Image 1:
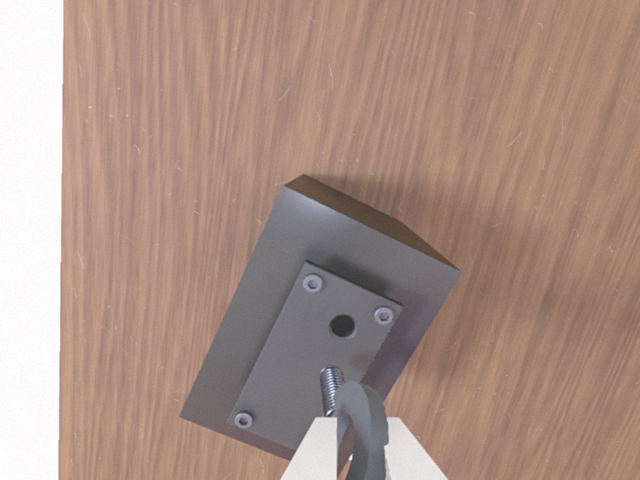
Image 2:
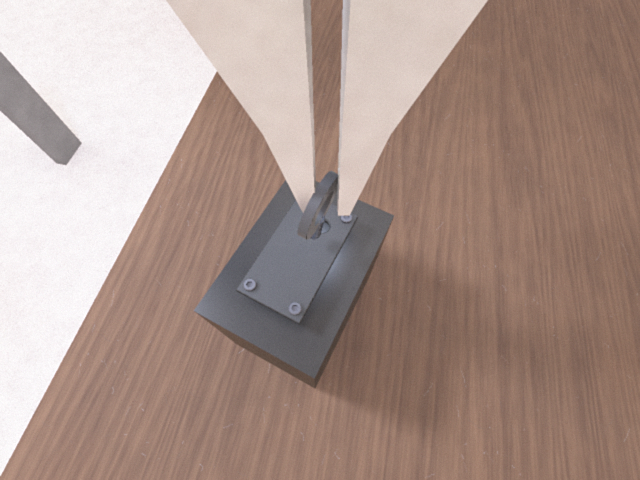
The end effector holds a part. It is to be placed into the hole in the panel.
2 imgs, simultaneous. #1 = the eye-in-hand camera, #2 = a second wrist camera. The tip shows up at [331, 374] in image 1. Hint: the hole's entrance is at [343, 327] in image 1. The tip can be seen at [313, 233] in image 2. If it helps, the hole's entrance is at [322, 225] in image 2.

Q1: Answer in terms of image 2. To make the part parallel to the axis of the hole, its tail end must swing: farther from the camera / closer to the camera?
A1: farther
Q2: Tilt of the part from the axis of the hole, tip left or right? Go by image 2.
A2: left
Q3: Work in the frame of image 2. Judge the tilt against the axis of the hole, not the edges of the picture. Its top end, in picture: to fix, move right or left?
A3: left
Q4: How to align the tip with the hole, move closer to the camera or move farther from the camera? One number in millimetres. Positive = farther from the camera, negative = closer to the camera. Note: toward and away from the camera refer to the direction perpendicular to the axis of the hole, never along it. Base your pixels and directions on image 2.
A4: 11.0
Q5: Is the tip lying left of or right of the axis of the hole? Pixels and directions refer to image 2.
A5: left
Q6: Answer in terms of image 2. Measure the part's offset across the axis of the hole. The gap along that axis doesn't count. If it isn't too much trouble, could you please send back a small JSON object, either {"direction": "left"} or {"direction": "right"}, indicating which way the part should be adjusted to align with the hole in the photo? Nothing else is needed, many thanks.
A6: {"direction": "right"}
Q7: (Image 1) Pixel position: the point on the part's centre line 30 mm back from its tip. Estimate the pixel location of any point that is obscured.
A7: [344, 453]
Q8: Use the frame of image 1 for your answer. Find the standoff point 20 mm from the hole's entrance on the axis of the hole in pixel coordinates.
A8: [346, 359]
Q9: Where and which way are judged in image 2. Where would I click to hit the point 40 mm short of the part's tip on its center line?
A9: [322, 194]
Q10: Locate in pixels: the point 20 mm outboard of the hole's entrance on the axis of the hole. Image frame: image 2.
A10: [322, 207]
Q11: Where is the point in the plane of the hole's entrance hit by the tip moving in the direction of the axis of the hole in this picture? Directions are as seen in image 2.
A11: [313, 242]
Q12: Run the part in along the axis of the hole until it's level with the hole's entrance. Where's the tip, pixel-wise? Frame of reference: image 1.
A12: [330, 355]
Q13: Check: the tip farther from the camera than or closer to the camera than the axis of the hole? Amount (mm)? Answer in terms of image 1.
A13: farther, 10.9 mm
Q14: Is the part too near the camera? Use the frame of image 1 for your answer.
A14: No
